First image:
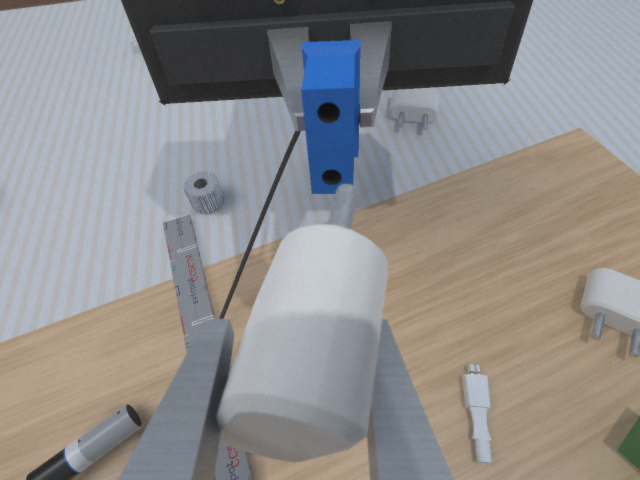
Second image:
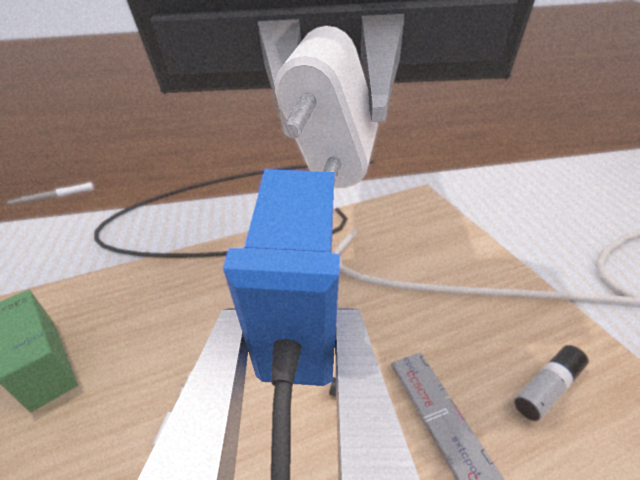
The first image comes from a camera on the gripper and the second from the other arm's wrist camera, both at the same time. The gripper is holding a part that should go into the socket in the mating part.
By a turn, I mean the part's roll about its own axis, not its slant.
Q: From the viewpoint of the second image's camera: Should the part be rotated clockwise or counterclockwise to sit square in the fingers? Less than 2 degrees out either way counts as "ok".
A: Clockwise
